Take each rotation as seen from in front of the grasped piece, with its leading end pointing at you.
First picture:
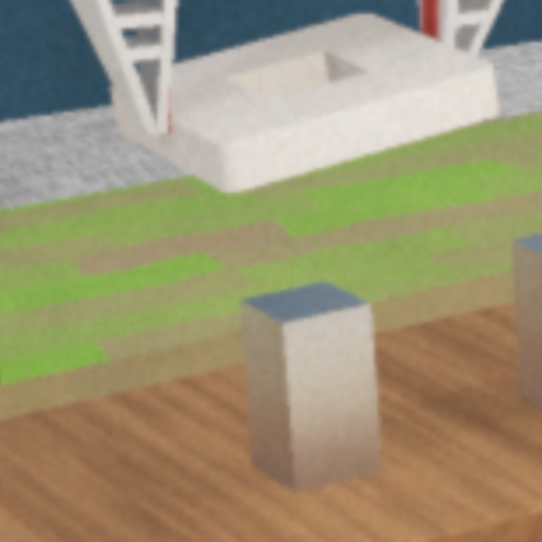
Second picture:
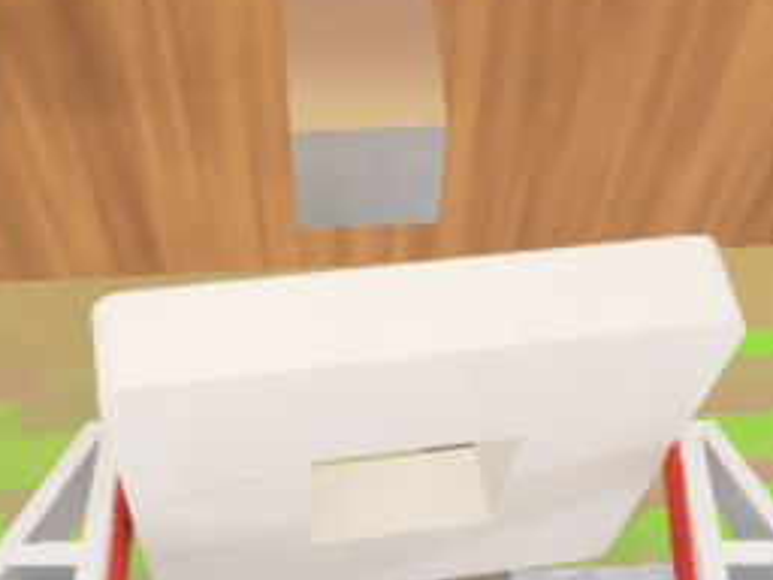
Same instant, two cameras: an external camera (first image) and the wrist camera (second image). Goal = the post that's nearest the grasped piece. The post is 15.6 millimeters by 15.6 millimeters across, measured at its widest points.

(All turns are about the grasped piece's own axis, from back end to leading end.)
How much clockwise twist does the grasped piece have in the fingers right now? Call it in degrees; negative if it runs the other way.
-5
